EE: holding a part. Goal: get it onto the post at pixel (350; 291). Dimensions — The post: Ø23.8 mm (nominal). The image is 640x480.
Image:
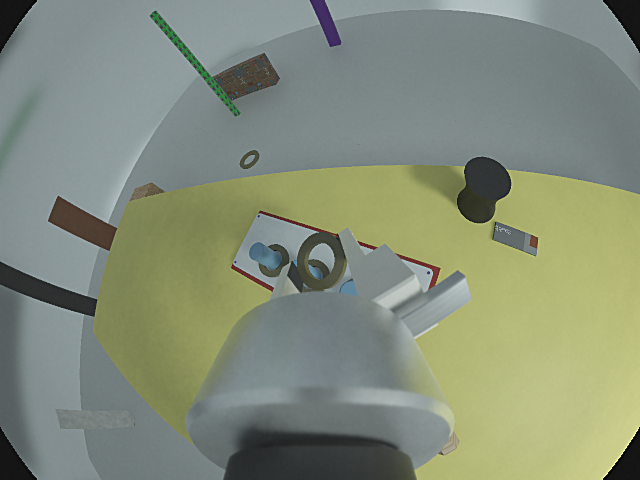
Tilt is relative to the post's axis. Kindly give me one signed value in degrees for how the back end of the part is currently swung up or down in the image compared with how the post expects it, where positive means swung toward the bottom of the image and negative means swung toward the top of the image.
+10°

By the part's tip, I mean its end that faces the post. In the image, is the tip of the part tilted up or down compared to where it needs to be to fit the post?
up

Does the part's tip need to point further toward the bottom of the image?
Yes

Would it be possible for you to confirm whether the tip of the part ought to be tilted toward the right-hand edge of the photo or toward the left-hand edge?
It ought to be tilted toward the left-hand edge.

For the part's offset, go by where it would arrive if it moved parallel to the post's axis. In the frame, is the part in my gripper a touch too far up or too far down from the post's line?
up

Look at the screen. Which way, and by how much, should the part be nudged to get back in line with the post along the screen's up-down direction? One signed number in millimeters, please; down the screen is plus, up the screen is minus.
+19.2 mm

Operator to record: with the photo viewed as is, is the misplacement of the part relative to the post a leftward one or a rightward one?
Leftward

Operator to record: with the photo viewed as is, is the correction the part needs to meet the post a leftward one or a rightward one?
Rightward
